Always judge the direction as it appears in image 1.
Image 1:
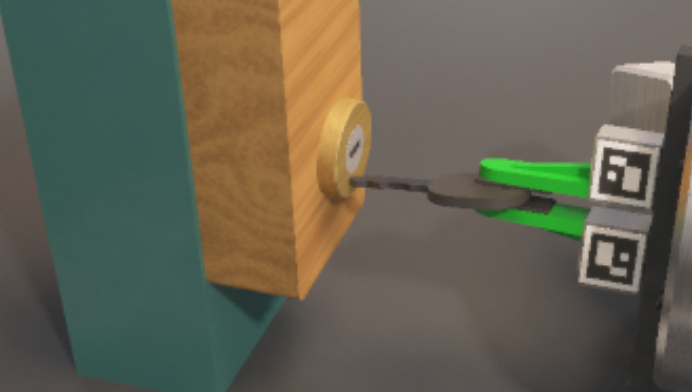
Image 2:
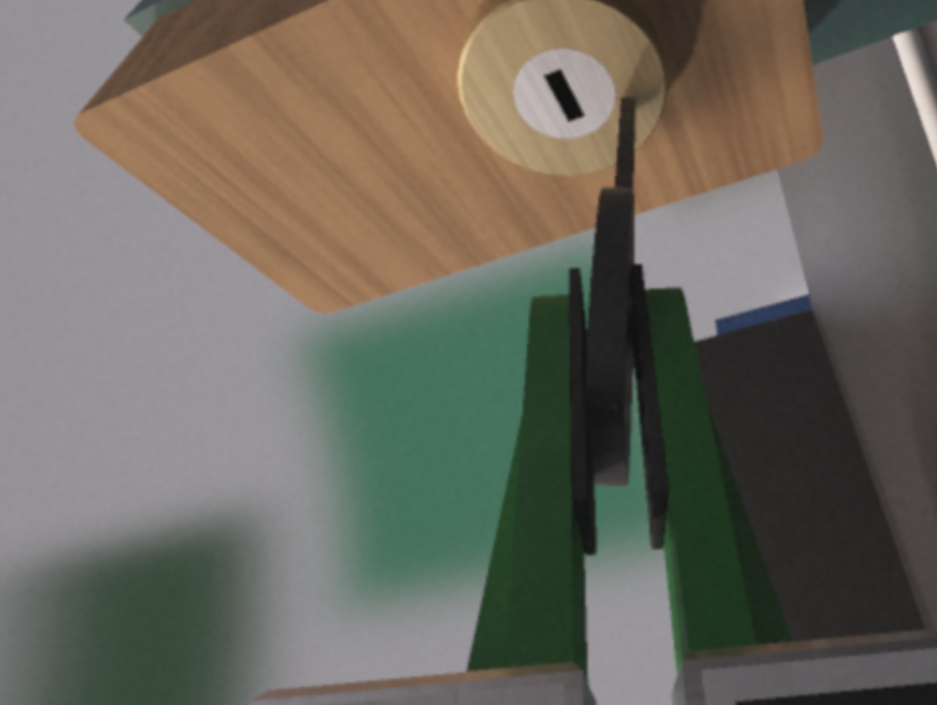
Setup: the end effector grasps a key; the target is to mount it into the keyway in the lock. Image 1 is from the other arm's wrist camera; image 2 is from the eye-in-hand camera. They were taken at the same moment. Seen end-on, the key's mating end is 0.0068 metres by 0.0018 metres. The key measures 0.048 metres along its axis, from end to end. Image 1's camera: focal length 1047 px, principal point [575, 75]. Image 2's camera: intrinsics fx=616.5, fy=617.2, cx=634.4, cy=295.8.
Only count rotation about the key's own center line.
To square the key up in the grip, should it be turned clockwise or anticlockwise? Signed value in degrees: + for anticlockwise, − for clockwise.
0
